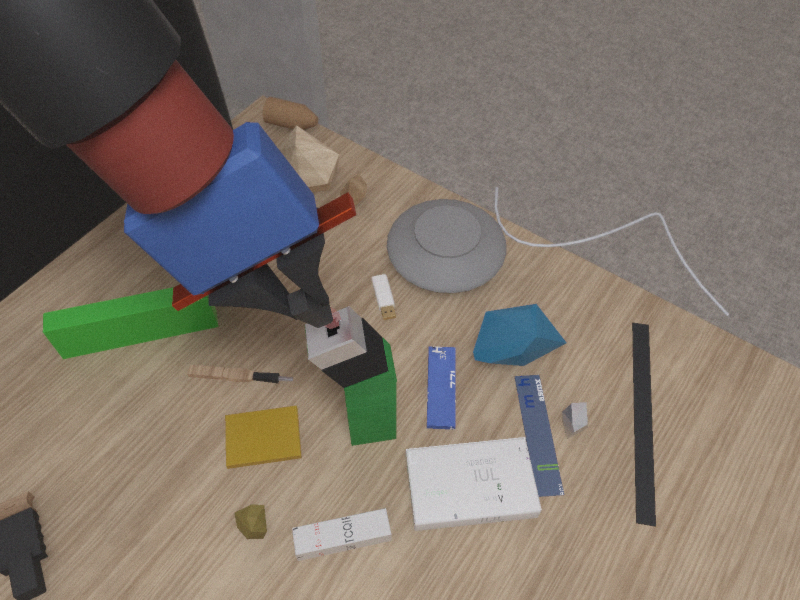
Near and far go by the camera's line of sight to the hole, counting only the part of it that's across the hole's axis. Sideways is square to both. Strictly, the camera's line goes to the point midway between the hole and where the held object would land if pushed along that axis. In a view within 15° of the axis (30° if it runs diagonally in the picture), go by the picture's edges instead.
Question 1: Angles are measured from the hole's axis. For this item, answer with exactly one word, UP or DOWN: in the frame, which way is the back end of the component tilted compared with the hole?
DOWN

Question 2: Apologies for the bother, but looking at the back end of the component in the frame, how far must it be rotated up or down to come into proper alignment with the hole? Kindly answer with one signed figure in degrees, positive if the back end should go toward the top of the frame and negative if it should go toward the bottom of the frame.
+8°

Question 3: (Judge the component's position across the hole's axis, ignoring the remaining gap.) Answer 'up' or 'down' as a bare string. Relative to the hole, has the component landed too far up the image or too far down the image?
up

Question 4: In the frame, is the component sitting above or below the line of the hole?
Above

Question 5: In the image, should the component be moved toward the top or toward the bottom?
Bottom

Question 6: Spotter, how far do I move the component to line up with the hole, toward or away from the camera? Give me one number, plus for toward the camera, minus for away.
-4 mm

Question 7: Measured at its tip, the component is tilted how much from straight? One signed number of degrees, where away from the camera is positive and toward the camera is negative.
+13°

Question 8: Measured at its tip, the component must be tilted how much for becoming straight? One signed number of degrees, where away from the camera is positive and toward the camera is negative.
-13°

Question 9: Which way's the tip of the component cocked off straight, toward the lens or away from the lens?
Away
